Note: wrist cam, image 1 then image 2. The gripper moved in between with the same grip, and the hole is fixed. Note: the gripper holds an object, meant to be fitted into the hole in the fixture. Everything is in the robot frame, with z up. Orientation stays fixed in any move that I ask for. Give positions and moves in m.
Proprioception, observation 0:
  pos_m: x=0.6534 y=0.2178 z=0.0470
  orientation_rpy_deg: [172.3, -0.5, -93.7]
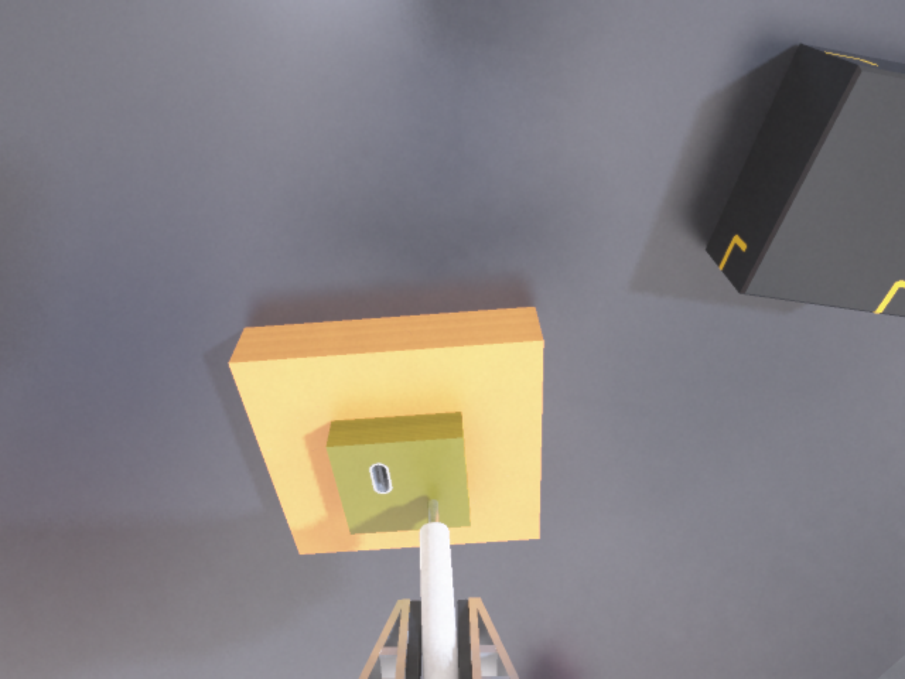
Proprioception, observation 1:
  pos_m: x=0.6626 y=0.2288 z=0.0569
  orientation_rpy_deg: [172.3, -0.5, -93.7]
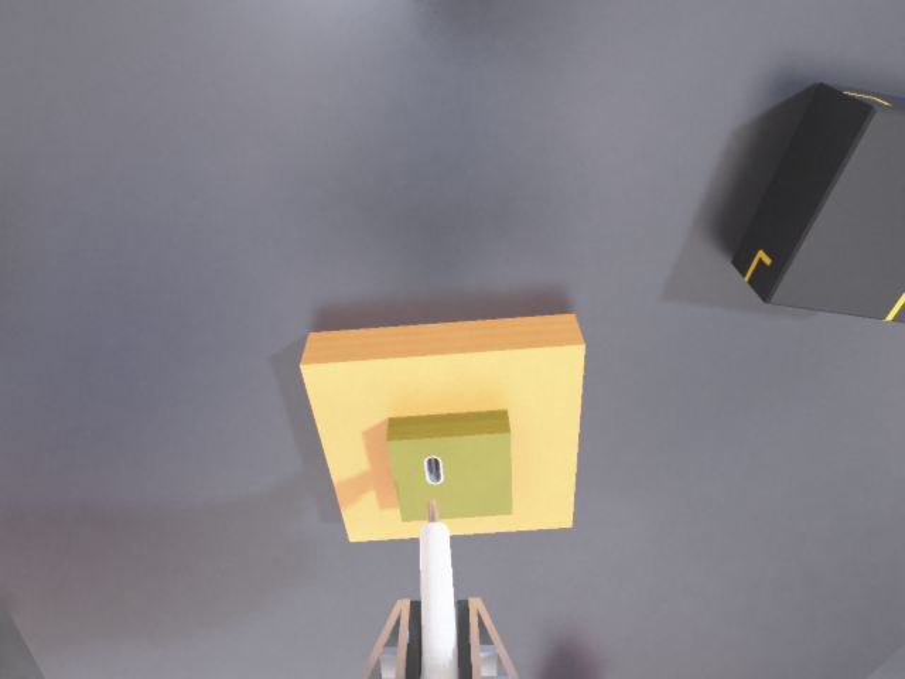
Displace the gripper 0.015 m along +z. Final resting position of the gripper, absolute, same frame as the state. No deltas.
x=0.6626 y=0.2288 z=0.0719
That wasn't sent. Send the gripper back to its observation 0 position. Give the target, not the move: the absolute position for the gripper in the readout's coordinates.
x=0.6534 y=0.2178 z=0.0470
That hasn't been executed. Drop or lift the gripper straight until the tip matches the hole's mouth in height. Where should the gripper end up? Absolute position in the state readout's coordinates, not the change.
x=0.6626 y=0.2288 z=0.0448
